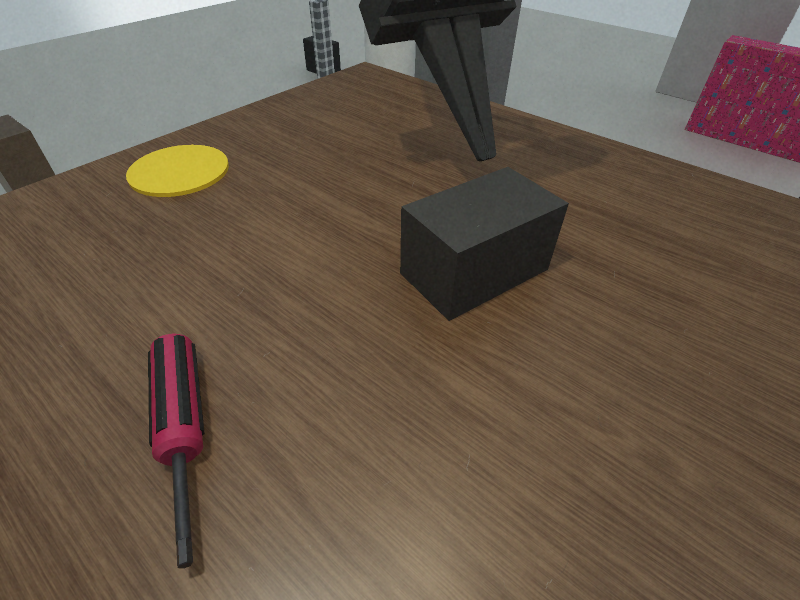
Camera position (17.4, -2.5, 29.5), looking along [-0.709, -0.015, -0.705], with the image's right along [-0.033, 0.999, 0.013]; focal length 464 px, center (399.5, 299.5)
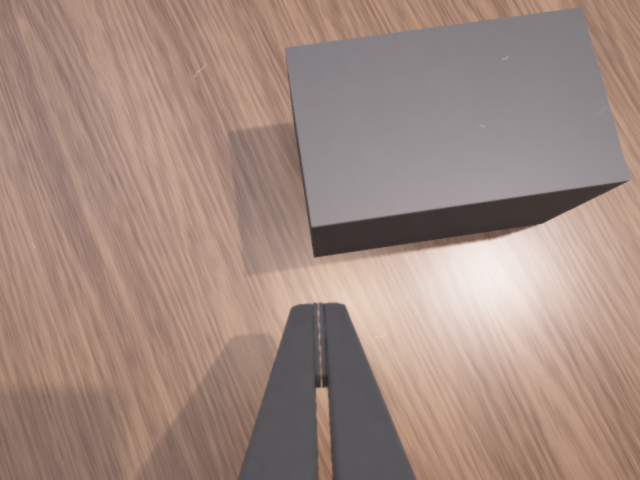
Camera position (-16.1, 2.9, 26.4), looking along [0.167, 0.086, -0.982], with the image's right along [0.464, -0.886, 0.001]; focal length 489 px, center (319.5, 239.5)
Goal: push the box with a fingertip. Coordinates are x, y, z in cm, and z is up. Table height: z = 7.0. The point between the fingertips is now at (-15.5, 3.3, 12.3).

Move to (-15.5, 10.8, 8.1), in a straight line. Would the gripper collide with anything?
No

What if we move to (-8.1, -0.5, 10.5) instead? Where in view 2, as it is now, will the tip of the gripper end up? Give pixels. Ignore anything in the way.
(517, 168)

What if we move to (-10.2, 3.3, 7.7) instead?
(380, 195)

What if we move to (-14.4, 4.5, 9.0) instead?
(303, 270)
